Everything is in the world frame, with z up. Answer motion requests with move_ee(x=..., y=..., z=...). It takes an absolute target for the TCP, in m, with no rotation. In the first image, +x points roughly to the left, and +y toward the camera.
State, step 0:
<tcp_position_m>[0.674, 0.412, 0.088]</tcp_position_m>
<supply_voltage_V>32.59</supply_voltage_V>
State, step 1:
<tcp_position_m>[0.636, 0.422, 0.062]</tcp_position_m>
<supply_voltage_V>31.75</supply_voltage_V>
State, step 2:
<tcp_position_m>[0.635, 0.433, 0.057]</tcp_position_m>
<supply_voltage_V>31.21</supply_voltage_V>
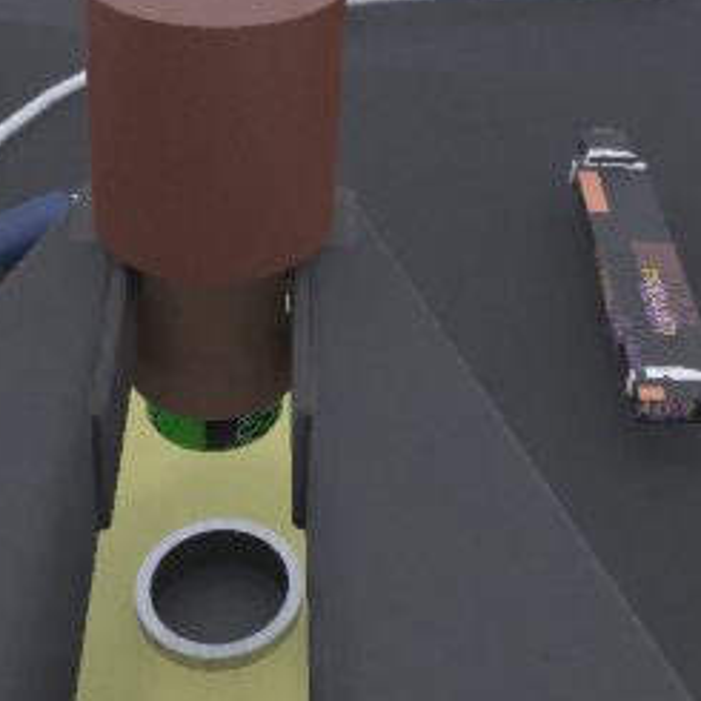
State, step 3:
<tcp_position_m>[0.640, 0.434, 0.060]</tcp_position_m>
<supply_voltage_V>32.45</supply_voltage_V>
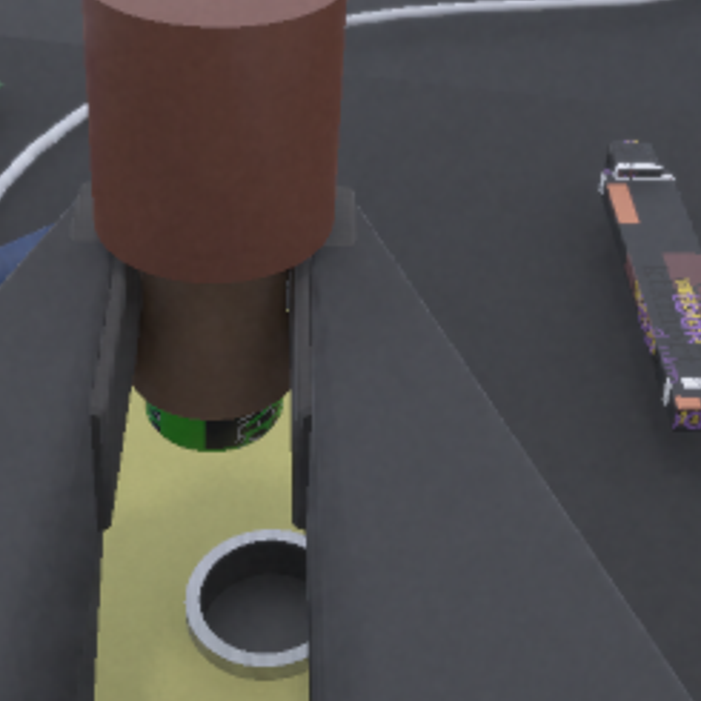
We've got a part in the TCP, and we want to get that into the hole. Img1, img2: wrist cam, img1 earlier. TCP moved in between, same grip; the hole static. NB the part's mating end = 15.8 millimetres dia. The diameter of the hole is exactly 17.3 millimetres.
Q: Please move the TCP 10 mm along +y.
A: move_ee(x=0.640, y=0.444, z=0.060)

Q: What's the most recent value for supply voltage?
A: 32.45 V

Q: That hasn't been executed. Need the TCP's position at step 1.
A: [0.636, 0.422, 0.062]

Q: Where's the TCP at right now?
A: [0.640, 0.434, 0.060]
